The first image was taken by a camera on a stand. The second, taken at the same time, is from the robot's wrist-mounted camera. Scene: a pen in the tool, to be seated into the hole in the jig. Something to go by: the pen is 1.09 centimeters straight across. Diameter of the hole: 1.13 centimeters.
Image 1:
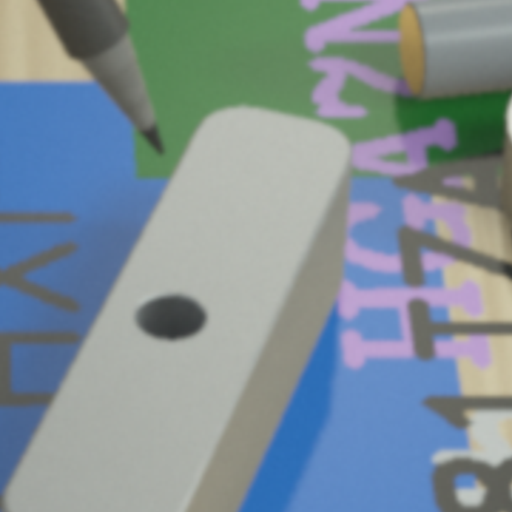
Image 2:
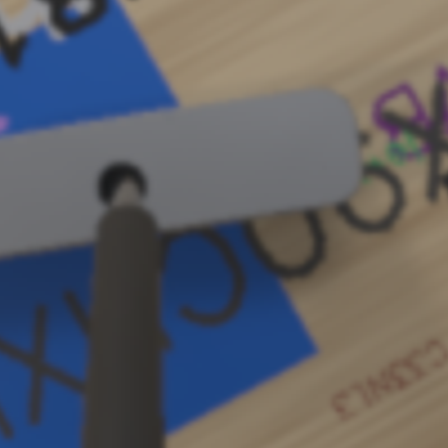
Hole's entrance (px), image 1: [170, 316]
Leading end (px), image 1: [161, 153]
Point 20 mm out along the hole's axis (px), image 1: [174, 220]
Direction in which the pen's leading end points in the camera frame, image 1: [0.44, 0.76, 0.47]
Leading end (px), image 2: [128, 177]
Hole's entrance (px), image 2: [121, 187]
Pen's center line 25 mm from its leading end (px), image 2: [127, 239]
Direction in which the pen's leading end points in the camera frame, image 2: [0.00, -0.54, 0.84]
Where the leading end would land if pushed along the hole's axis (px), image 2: [146, 186]
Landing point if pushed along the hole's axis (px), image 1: [154, 336]
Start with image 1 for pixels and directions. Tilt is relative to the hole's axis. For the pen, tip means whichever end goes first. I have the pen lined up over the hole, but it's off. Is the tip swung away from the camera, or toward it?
Toward the camera.
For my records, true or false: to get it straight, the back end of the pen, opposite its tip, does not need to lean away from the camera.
True
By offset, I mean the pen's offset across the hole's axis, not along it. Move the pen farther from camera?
Yes
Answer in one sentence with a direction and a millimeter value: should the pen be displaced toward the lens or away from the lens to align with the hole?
It should be displaced 5.1 mm away from the lens.
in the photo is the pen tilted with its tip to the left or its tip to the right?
right
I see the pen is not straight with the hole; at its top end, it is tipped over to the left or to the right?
It is tipped to the left.
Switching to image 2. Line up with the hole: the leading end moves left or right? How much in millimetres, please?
5.7 mm left
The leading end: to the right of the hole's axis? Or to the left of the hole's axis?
Right
